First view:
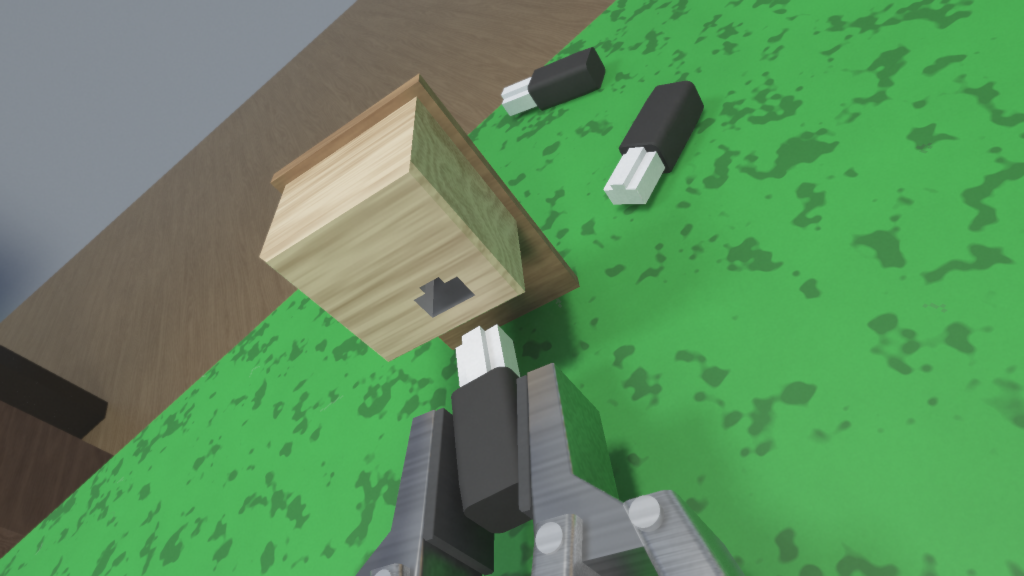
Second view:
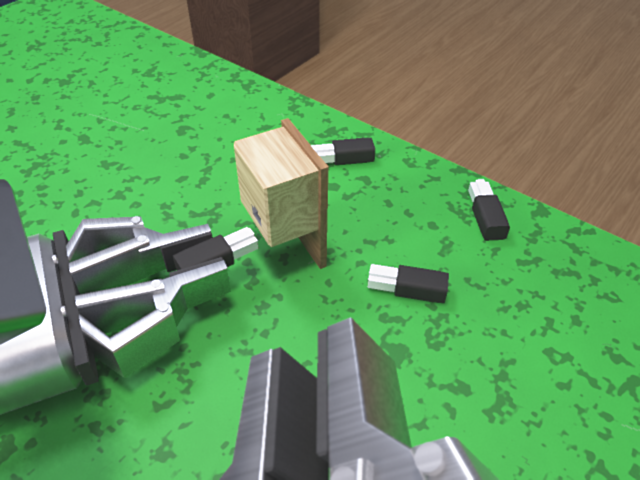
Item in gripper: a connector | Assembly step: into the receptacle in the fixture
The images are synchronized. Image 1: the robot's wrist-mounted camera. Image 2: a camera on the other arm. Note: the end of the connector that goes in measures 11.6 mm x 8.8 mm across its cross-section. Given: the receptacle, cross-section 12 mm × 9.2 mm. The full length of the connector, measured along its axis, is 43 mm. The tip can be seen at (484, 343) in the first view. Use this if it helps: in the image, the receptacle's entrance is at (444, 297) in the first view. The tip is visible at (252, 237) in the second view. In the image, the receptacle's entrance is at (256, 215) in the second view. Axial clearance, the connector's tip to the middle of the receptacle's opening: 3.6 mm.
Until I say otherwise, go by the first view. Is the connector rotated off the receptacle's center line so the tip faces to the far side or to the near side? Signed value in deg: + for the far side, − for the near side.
3
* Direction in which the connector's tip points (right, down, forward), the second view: [0.84, -0.39, 0.37]
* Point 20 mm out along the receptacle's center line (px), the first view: (443, 365)
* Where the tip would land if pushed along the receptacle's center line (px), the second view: (259, 235)
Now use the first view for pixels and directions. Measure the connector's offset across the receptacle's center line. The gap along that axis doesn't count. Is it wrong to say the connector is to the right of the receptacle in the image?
No
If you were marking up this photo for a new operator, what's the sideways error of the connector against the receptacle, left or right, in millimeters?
Right, 9 mm
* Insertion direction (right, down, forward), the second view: [0.88, -0.34, 0.33]
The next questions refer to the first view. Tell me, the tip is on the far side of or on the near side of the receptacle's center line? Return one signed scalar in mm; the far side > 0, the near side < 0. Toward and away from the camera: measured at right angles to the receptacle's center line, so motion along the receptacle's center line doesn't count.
11
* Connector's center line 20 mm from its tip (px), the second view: (219, 252)
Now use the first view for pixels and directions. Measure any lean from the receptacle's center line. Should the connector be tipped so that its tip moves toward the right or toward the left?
Its tip should move toward the right.
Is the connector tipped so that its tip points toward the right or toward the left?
Its tip points toward the left.
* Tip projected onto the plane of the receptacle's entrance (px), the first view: (483, 332)
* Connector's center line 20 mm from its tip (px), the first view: (494, 410)
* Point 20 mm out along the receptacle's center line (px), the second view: (220, 228)
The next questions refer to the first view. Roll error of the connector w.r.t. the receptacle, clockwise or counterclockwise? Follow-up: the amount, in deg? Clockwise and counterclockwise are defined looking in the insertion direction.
0°
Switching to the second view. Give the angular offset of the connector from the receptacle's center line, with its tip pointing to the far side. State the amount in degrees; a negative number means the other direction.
3
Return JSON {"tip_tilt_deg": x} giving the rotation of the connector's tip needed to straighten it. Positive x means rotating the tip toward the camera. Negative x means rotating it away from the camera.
{"tip_tilt_deg": 3}
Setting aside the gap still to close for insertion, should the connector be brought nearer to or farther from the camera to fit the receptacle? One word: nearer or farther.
nearer
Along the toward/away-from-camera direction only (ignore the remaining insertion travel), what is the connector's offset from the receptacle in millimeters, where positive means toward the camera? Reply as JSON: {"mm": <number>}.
{"mm": -10}
